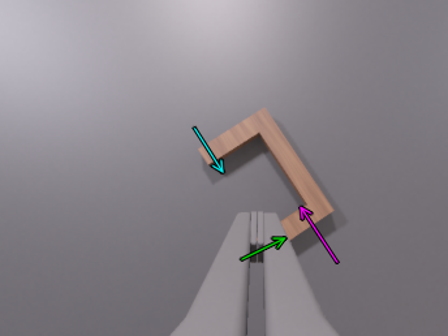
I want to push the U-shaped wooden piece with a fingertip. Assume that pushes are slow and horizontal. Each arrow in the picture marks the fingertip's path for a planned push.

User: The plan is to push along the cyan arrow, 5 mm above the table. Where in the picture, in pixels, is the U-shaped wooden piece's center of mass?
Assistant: [274, 174]

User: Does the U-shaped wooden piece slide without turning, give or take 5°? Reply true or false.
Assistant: false
